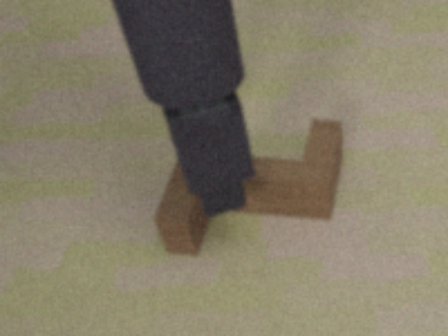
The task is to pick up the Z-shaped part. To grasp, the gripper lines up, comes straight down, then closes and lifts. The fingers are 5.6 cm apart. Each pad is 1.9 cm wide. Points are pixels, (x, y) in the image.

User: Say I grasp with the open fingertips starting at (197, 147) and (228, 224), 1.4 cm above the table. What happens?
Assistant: It's held firmly, and lifts cleanly.
